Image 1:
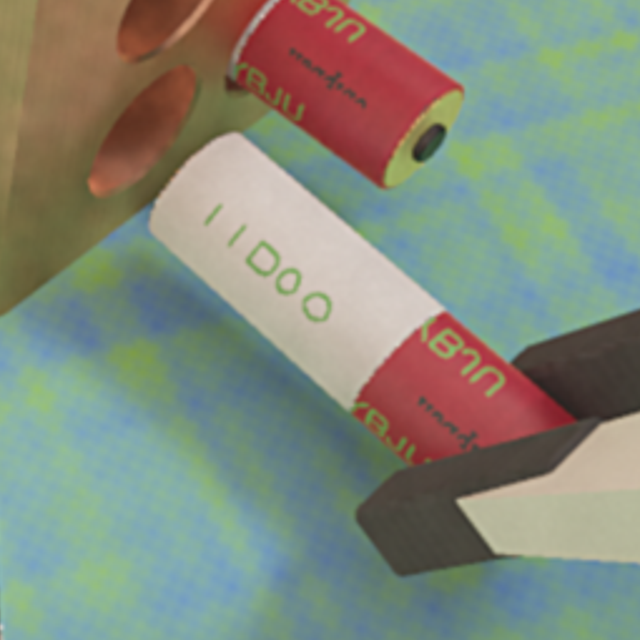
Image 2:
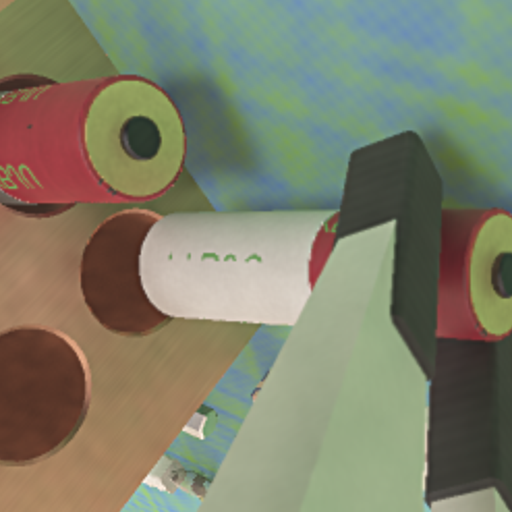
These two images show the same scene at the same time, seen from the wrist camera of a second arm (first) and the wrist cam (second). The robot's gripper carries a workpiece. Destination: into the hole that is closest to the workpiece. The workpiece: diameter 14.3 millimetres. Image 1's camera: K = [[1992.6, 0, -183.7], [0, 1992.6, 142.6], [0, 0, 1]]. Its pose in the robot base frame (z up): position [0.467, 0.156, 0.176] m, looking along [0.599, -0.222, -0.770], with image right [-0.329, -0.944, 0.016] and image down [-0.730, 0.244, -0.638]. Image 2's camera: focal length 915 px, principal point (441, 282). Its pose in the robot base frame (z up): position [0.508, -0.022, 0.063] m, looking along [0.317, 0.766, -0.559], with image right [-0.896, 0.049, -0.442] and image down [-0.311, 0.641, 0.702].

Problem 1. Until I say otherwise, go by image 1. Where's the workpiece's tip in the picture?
(193, 182)
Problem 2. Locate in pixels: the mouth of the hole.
(146, 131)
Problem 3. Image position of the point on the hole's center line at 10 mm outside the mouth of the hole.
(215, 185)
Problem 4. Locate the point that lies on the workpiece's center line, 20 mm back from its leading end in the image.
(332, 304)
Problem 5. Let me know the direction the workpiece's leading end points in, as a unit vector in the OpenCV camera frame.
[-0.64, -0.63, 0.44]
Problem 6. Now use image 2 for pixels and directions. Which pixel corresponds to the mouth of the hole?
(138, 273)
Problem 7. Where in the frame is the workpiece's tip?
(180, 264)
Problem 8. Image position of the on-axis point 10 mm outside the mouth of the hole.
(184, 275)
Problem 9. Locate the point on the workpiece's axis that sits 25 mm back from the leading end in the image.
(321, 269)
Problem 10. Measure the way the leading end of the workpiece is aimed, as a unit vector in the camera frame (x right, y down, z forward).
[-0.84, -0.03, 0.54]
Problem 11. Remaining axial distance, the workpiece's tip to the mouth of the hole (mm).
7.3 mm
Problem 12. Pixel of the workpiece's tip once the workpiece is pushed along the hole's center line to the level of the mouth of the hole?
(147, 263)
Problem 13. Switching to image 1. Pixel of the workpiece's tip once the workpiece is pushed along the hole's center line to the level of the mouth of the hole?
(144, 143)
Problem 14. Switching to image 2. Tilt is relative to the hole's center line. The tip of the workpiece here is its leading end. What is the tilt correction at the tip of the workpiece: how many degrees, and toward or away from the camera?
3.2° away from the camera
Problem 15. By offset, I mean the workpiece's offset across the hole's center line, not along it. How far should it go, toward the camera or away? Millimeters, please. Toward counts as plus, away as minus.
+1.4 mm
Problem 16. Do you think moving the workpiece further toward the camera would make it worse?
No
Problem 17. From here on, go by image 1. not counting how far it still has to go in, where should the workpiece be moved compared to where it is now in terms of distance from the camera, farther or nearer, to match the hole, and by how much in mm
nearer, 1.6 mm
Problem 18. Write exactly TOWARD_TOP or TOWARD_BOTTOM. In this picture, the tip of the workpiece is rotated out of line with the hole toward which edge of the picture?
TOWARD_TOP
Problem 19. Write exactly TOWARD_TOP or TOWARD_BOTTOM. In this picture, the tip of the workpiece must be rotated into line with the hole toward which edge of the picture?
TOWARD_BOTTOM
